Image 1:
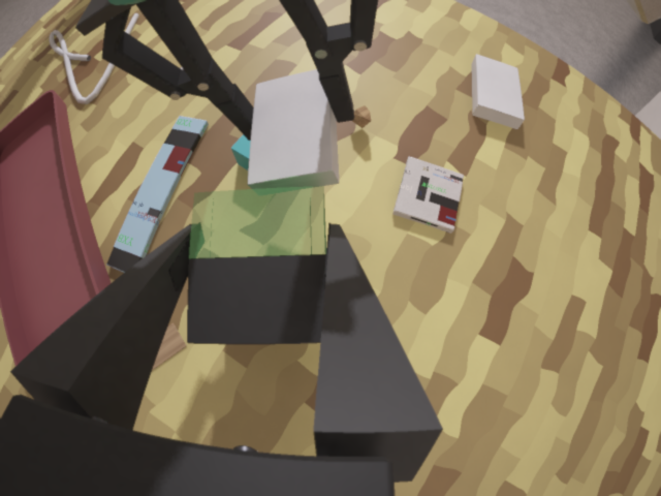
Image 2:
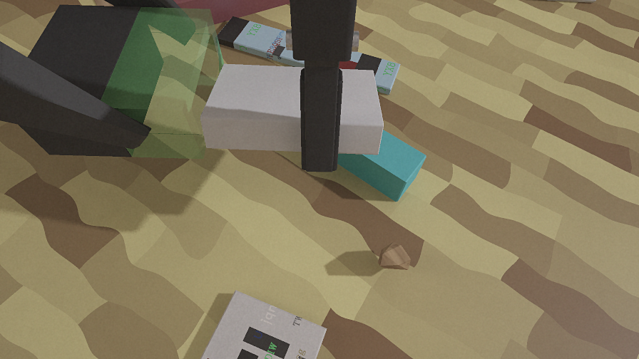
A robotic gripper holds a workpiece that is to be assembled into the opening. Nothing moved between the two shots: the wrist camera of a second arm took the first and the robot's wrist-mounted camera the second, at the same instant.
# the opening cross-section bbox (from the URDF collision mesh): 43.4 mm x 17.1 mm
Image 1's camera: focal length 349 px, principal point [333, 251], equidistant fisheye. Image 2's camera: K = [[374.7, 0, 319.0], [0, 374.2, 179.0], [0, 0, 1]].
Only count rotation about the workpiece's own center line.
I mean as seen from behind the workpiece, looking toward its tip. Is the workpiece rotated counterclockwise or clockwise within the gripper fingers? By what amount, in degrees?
0 deg
